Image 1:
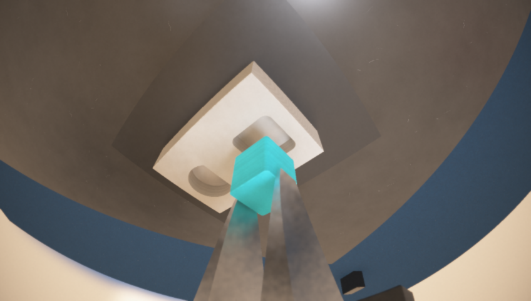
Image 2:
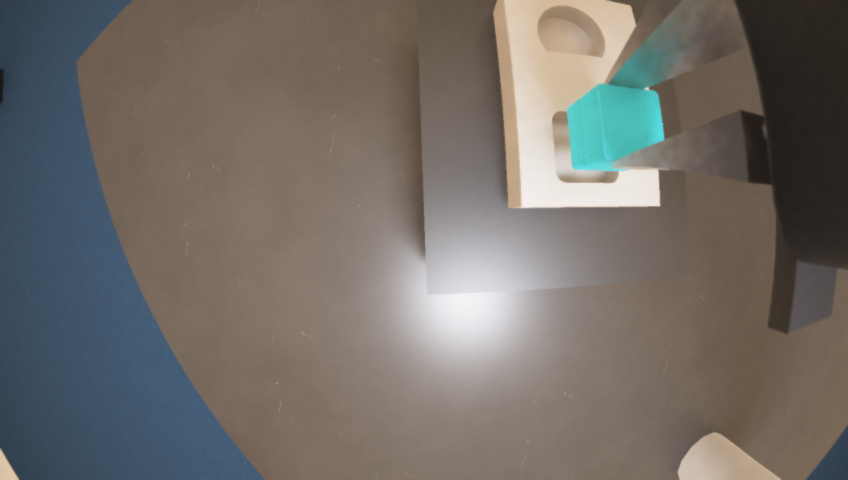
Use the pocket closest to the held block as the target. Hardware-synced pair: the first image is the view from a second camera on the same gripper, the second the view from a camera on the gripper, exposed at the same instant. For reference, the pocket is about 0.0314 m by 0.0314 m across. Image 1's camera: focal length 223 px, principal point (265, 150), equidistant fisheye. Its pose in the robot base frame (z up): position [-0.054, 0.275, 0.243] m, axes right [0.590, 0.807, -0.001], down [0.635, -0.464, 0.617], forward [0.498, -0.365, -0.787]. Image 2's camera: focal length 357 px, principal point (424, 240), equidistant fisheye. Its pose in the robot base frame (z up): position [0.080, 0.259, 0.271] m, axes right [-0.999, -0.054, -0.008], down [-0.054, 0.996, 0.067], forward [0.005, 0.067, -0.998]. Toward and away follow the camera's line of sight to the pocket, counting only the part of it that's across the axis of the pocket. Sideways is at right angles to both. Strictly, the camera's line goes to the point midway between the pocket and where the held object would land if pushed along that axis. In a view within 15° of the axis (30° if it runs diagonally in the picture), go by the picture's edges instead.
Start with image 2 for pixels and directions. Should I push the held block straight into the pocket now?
Yes. It's lined up and straight, so push it straight in.
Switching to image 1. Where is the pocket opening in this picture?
(264, 143)
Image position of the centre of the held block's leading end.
(264, 159)
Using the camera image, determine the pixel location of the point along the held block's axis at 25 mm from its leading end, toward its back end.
(264, 191)
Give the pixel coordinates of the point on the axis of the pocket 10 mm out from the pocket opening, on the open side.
(263, 153)
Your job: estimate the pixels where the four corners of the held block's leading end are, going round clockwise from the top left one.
(235, 158), (266, 135), (293, 161), (262, 180)
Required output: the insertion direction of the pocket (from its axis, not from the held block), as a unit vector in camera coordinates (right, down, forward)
[0.00, -0.62, 0.79]
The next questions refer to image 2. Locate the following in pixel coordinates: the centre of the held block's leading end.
(597, 139)
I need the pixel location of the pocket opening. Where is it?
(586, 147)
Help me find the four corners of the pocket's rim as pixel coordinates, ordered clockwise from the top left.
(550, 110), (613, 115), (619, 183), (556, 182)
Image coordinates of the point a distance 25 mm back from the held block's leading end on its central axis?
(629, 124)
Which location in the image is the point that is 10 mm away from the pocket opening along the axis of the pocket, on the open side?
(597, 142)
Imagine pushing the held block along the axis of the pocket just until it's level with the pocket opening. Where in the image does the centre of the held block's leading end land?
(583, 145)
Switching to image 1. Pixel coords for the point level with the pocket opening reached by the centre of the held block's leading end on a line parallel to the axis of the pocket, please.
(264, 145)
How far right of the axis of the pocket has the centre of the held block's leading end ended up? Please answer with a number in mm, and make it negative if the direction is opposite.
0.4
